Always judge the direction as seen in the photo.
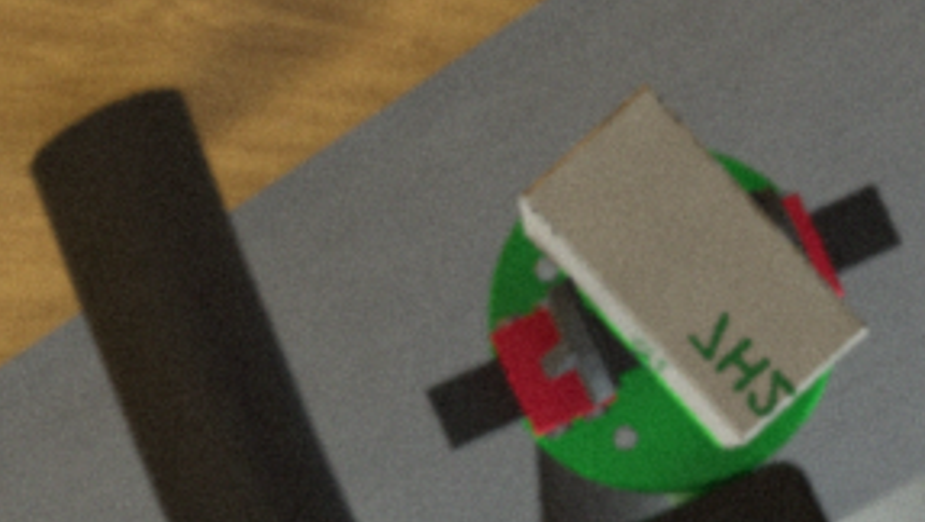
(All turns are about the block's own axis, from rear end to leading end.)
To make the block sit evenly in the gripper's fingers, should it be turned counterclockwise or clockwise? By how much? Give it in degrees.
17° clockwise
